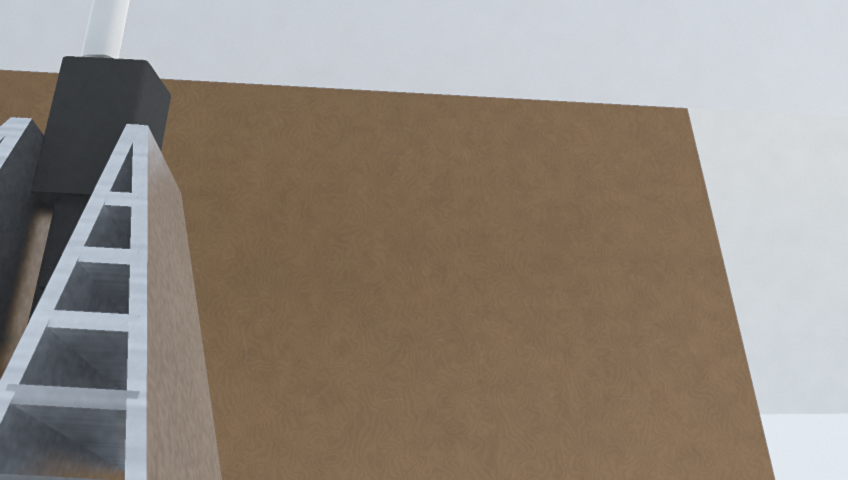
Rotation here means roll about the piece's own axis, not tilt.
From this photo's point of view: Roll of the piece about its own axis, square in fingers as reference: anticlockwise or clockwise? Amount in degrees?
Anticlockwise, 1°
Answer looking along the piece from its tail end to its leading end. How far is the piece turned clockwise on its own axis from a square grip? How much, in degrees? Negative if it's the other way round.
-1
